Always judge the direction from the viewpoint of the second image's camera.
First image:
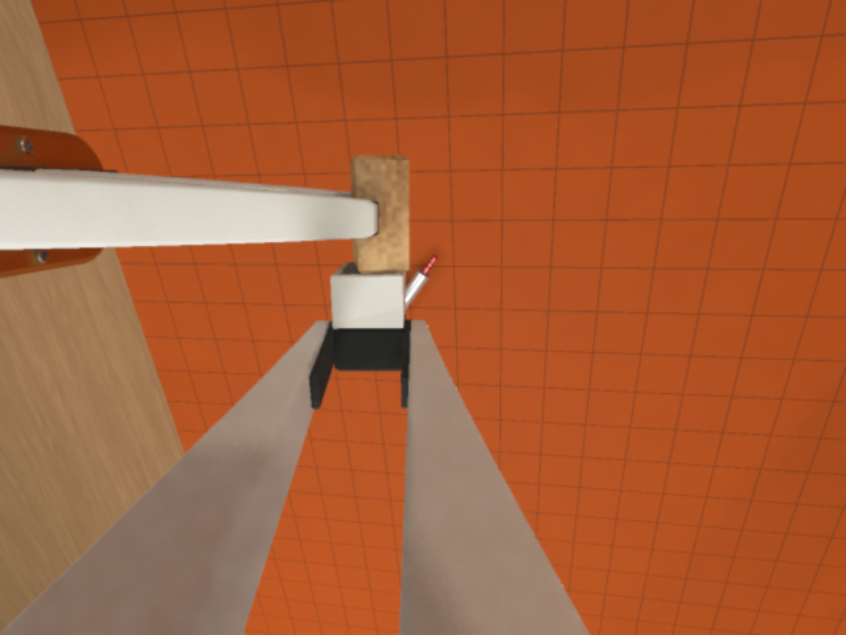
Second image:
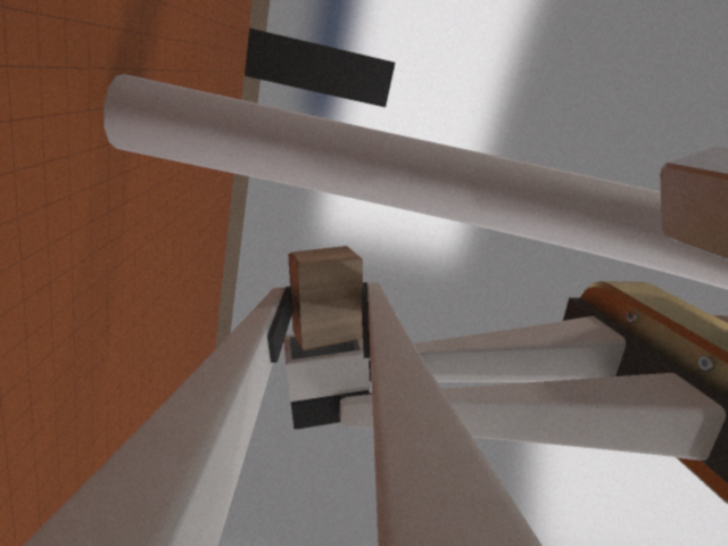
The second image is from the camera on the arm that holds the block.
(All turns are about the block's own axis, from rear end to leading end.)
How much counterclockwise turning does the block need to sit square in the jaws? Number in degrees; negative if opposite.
-21
